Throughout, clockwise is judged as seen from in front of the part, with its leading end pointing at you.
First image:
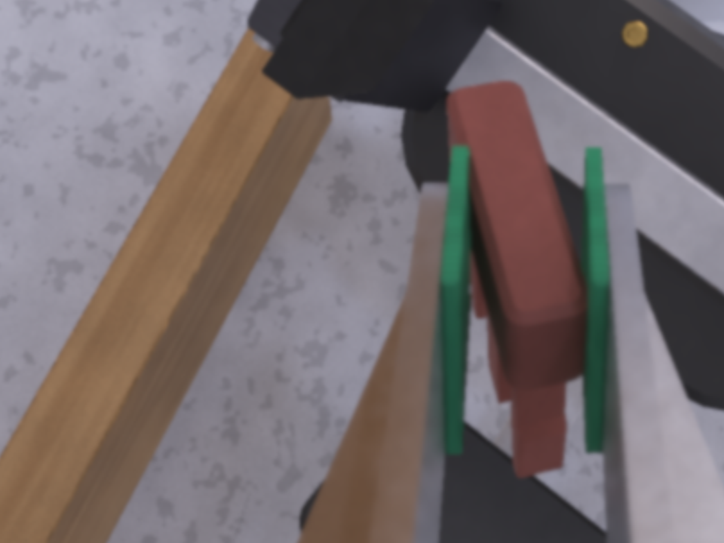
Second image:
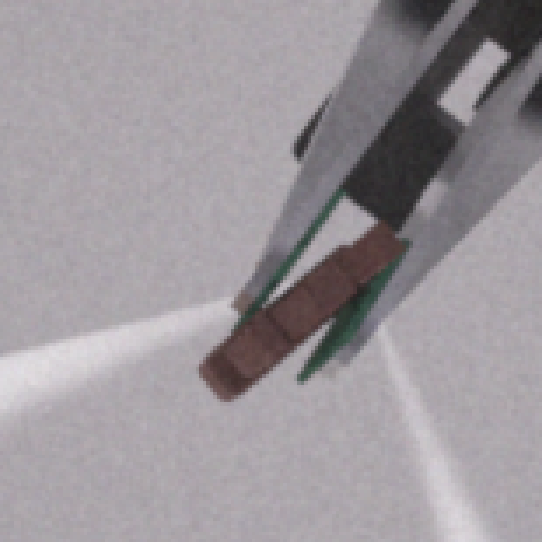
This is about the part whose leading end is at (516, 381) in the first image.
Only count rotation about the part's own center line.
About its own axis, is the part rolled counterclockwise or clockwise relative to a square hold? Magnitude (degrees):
clockwise, 14°
